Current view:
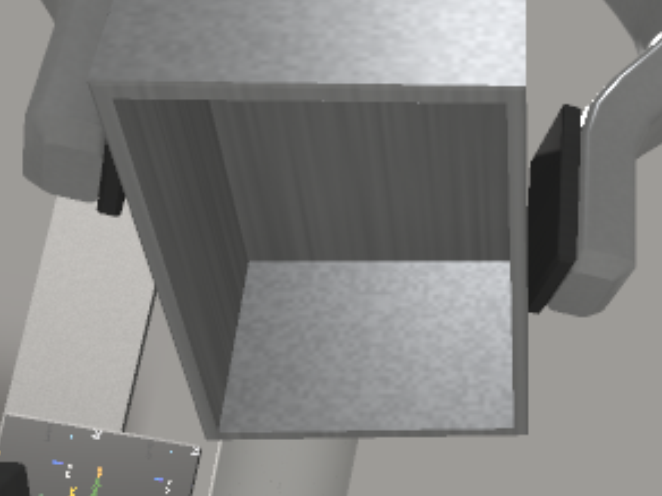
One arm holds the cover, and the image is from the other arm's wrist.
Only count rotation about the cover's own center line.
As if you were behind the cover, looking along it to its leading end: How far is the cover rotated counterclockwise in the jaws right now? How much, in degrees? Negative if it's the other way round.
-19.7
